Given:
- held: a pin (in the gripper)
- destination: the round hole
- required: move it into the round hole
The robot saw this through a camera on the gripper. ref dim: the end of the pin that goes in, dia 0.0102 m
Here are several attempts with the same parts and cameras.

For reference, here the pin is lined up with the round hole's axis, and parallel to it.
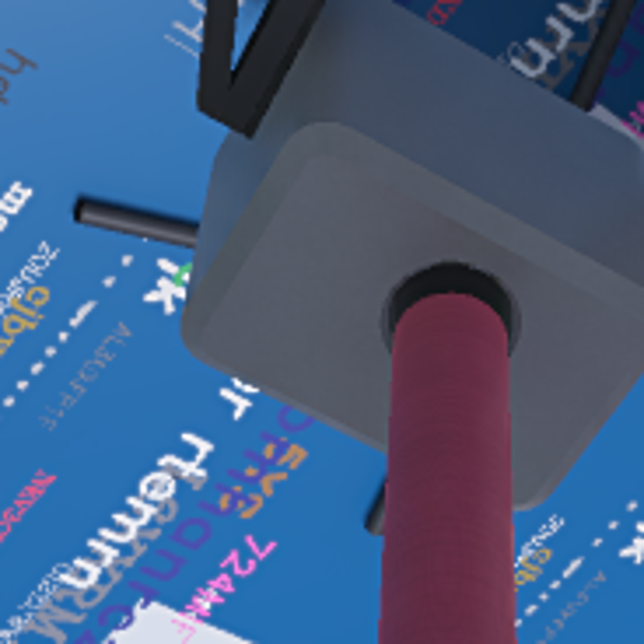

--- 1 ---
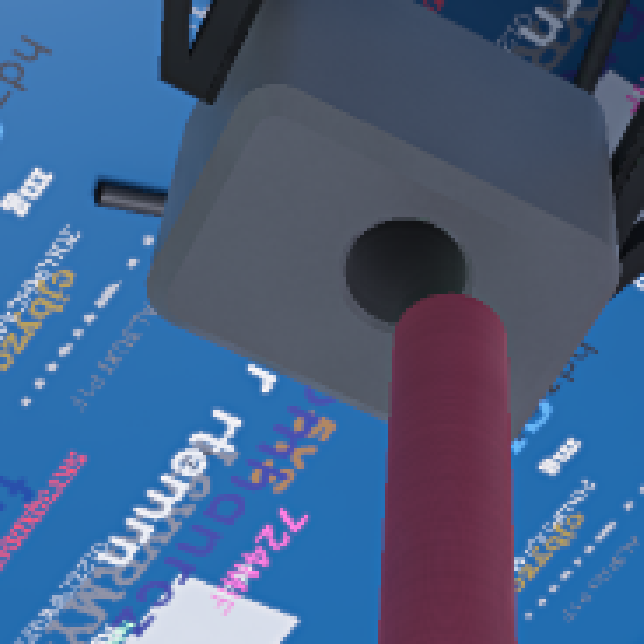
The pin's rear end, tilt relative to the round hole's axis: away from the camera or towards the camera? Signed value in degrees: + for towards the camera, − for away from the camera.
1
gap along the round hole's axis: 11.8 mm
